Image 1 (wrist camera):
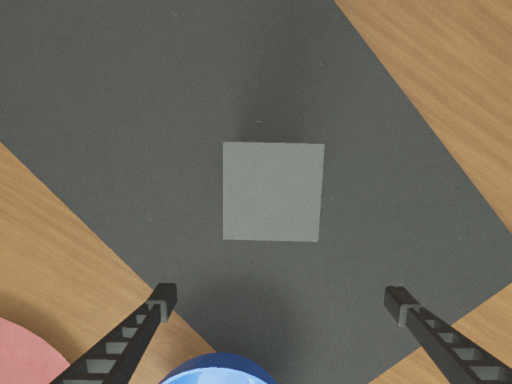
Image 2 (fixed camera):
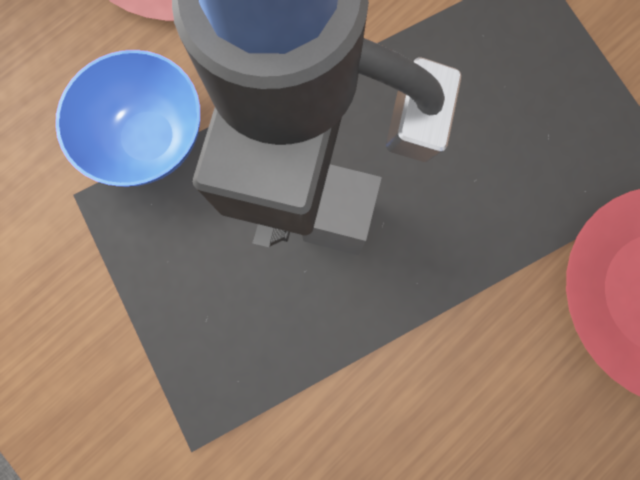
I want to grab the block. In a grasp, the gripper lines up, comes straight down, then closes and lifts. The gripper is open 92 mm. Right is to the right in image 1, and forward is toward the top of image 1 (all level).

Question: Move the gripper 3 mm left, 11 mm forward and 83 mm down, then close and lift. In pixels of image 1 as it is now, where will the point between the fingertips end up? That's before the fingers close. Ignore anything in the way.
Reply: [268, 219]

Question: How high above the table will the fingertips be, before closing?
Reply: 63 mm

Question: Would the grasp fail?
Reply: No.

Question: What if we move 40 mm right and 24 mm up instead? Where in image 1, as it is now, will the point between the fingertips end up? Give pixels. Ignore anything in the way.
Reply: [397, 331]

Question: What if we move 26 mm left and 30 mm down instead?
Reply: [228, 264]
